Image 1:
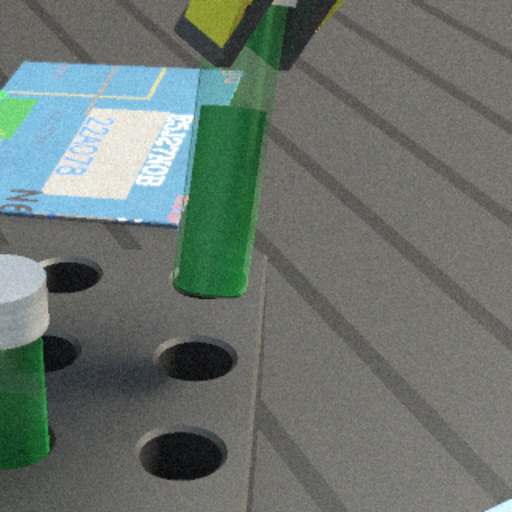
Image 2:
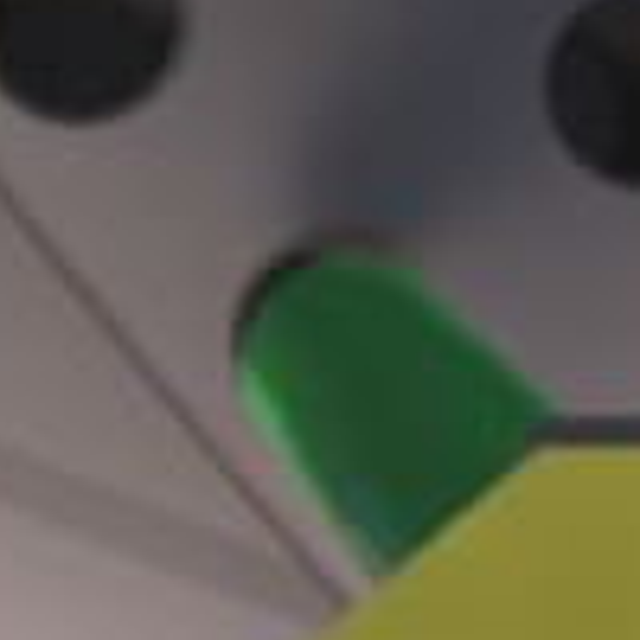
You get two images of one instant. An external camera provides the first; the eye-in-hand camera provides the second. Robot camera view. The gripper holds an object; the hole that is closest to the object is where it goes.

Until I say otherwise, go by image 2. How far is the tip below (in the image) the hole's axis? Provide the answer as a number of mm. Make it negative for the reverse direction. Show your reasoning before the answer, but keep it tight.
Tip at (340, 351), hole at (339, 338)
Gap along the axis ≈ 23.0 mm
Pushed straight in, it lands at (303, 346)
Its miss has a component of 6.6 px toward the bottom of the picture
Scale that way ≈ 9.38 px/mm
Offset = 6.6 / 9.38 = 0.7 mm
So: 0.7
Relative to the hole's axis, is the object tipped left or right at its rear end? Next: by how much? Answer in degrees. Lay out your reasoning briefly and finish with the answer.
Tip at (340, 351)
30 mm back along its center line: (452, 481)
If it were straight, that would be at (406, 361)
The difference has a component of 48.8 px right
At about 12.2 px/mm, that's 48.8 / 12.2 = 4.0 mm
Its rear end leans asin(4.0 / 30) = 8° that way, so its tip points left
So: Right, 8°
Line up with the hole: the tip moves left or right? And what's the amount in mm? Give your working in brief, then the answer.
Tip at (340, 351), hole at (339, 338)
Gap along the axis ≈ 23.0 mm
Pushed straight in, it lands at (303, 346)
Its miss has a component of 36.0 px left
Scale that way ≈ 9.15 px/mm
Offset = 36.0 / 9.15 = 3.9 mm
So: Right, 3.9 mm
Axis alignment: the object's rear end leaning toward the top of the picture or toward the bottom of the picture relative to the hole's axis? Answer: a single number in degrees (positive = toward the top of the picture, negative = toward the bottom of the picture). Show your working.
Tip at (340, 351)
30 mm back along its center line: (452, 481)
If it were straight, that would be at (406, 361)
The difference has a component of 123.8 px toward the bottom of the picture
At about 12.57 px/mm, that's 123.8 / 12.57 = 9.8 mm
Its rear end leans asin(9.8 / 30) = 19° that way, so its tip points toward the top of the picture
So: -19
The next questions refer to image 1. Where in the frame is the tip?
(208, 291)
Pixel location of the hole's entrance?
(195, 357)
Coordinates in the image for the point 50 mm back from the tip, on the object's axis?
(234, 104)
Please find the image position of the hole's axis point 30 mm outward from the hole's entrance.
(195, 264)
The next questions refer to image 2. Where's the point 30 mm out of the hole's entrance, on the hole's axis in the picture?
(395, 344)
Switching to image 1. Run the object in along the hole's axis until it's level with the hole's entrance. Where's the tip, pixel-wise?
(207, 361)
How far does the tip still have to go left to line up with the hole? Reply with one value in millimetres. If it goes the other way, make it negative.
3.4
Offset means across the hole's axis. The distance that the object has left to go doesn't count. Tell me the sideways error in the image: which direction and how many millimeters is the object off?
Right, 3.4 mm
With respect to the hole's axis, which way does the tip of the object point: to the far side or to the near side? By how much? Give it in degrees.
Near side, 20°
